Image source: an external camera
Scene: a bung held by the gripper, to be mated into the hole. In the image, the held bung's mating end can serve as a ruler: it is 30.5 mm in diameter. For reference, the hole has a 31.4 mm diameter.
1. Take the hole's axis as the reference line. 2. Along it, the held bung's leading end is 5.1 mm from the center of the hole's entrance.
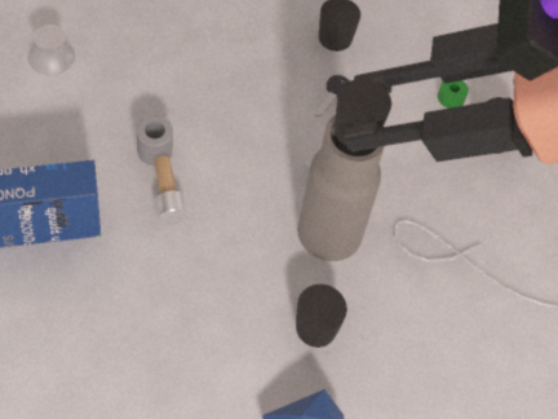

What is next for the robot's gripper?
It's lined up and straight, so push it straight in.

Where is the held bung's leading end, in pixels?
[356, 130]

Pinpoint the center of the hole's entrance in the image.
[355, 135]

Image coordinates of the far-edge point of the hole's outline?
[360, 115]

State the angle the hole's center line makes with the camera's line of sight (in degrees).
35.3°

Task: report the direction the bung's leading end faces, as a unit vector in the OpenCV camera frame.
[-0.06, 0.62, 0.78]

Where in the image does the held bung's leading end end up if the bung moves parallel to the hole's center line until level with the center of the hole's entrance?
[355, 135]

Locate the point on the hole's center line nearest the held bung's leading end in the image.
[356, 130]
